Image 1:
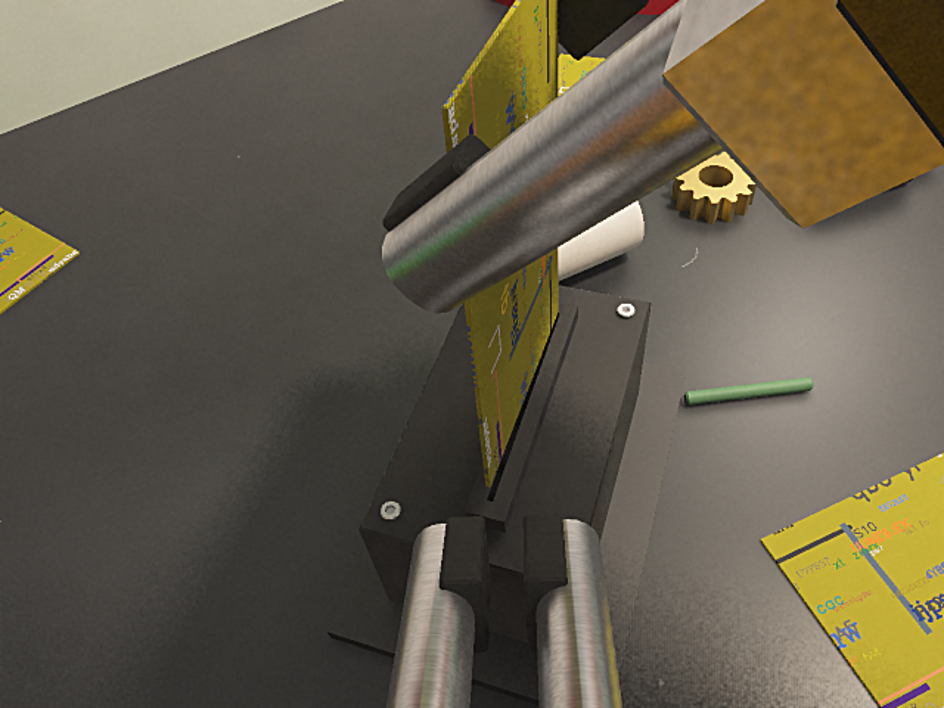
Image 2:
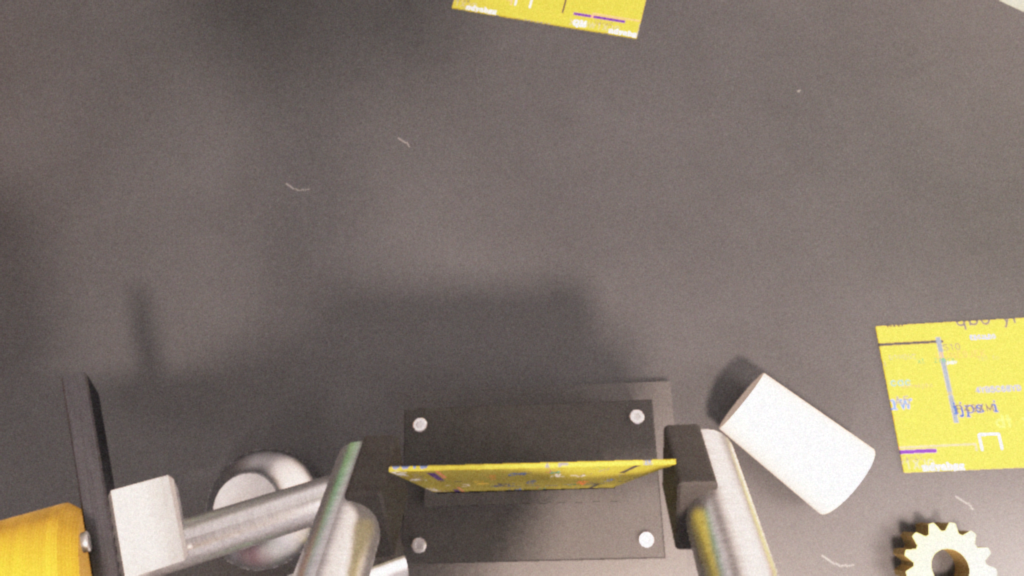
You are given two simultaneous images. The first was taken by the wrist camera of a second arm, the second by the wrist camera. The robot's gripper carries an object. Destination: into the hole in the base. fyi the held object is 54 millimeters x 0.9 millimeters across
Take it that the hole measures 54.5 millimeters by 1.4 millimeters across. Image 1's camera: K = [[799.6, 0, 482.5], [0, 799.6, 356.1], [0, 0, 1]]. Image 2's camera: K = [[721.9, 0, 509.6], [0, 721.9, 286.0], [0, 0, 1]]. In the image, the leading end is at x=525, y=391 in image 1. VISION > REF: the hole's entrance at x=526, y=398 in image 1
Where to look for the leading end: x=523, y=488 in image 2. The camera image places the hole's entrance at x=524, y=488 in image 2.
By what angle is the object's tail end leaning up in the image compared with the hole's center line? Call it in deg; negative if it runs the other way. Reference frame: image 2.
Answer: 2
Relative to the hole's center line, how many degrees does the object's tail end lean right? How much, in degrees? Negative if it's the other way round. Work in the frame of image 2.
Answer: 5
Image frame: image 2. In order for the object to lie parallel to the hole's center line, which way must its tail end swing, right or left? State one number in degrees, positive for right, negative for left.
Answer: -5
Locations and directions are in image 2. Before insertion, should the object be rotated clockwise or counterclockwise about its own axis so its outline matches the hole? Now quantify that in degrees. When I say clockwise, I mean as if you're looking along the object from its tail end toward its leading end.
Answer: 0 deg
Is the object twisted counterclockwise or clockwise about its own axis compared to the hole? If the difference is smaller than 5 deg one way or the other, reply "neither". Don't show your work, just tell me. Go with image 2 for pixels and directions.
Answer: neither
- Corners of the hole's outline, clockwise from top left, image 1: x=553, y=315, x=559, y=316, x=494, y=497, x=488, y=496
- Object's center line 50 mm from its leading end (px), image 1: x=517, y=211
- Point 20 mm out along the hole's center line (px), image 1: x=523, y=344
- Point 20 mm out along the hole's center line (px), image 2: x=520, y=487
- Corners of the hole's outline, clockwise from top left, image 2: x=439, y=488, x=611, y=483, x=611, y=488, x=439, y=493
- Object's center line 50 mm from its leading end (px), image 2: x=527, y=477
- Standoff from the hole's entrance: 3.3 mm
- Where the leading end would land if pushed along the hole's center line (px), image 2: x=524, y=488
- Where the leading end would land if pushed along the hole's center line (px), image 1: x=526, y=399
